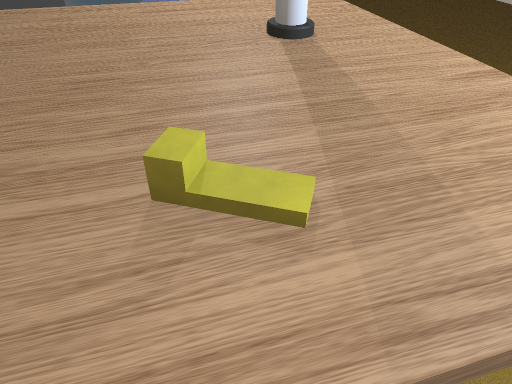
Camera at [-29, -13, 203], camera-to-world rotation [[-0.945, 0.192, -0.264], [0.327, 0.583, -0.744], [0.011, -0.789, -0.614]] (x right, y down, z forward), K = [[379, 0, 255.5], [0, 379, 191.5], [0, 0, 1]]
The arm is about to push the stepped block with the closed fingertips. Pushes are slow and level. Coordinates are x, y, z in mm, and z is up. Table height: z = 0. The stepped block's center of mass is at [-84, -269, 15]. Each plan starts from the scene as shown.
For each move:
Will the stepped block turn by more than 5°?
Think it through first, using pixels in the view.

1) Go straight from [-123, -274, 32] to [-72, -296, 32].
Center of mass: [216, 178]
Path: [257, 151] to [193, 147]
Looking along the push, its line passes 21 mm right of the center of mass.
Pushing on the right turns it counterclockwise.
Answer: Yes.

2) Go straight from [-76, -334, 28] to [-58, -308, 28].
Center of mass: [216, 178]
Path: [189, 130] to [175, 147]
Looking along the push, its line passes 44 mm right of the center of mass.
Pushing on the right turns it counterclockwise.
Answer: Yes.
